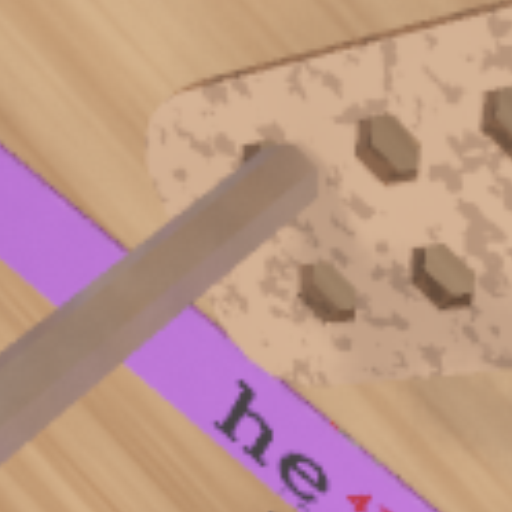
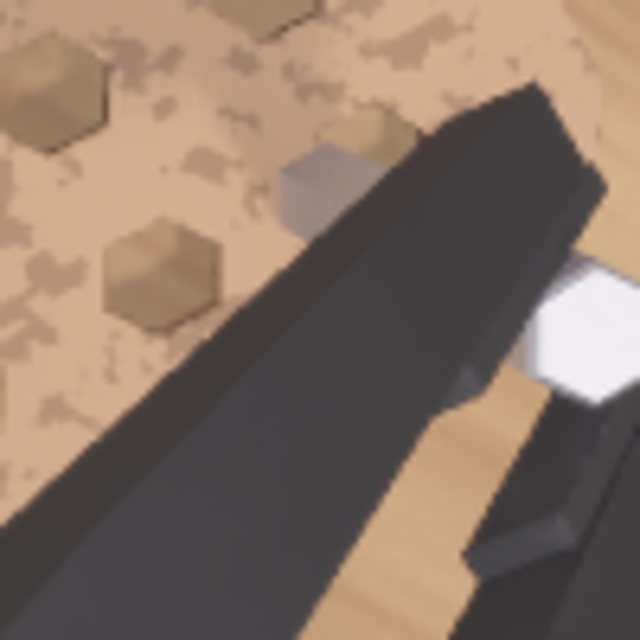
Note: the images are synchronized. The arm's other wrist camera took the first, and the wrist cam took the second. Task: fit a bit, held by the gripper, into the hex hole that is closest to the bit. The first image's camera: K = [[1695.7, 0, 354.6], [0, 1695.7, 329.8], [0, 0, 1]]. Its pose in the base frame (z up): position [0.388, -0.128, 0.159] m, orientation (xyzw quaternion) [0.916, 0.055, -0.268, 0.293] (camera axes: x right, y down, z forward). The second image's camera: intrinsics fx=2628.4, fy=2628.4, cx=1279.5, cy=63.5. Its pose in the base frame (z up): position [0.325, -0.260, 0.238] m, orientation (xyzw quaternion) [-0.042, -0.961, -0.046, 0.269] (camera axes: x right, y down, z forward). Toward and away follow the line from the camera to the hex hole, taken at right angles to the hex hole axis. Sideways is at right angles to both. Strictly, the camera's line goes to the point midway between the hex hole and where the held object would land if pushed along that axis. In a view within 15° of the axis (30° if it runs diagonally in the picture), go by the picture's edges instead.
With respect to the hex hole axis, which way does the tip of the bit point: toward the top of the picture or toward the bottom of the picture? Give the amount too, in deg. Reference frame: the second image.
0°
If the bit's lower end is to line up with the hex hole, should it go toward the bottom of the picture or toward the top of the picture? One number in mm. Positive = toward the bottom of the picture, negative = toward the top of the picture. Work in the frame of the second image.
-2
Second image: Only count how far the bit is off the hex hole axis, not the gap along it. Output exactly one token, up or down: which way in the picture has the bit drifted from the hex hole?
down
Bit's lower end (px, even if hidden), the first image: [292, 171]
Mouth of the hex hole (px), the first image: [270, 174]
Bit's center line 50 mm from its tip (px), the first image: [22, 389]
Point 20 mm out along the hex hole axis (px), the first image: [174, 251]
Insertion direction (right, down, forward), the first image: [0.52, -0.51, 0.68]
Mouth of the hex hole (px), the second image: [372, 161]
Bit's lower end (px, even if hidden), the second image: [325, 194]
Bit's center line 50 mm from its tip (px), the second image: [483, 276]
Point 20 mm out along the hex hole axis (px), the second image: [431, 187]
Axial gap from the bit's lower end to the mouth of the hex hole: 1 mm
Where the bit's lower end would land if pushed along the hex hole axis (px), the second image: [322, 193]
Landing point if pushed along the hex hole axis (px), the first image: [298, 166]
